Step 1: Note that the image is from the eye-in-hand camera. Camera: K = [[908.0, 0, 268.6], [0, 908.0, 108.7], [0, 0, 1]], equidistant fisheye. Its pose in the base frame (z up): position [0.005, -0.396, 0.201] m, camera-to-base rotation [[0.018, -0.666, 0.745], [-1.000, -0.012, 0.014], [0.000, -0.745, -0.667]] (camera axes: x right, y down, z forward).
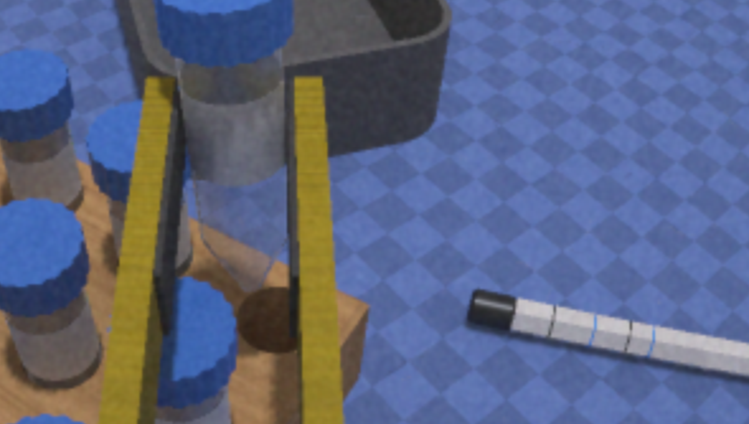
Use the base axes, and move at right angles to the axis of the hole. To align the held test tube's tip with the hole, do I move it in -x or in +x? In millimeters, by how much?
+x, 4 mm
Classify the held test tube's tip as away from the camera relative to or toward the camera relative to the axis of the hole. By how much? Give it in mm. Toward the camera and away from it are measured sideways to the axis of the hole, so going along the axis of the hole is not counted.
toward, 4 mm
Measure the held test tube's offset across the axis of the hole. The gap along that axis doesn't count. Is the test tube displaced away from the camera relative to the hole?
No
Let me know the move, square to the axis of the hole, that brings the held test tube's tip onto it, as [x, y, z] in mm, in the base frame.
[4.2, -5.4, 0.0]
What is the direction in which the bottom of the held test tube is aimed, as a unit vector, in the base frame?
[-0.08, -0.05, -1.00]
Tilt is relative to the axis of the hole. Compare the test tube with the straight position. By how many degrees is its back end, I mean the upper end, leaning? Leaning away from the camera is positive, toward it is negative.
+5°
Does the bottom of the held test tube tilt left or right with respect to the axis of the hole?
right
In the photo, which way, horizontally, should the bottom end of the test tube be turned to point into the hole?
Left
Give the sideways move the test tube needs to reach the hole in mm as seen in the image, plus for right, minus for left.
+6 mm
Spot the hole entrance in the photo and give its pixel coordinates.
(277, 319)
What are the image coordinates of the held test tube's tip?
(251, 283)
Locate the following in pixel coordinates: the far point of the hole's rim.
(276, 286)
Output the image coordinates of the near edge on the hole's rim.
(278, 353)
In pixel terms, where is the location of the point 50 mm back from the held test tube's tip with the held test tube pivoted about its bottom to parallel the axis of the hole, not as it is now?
(246, 97)
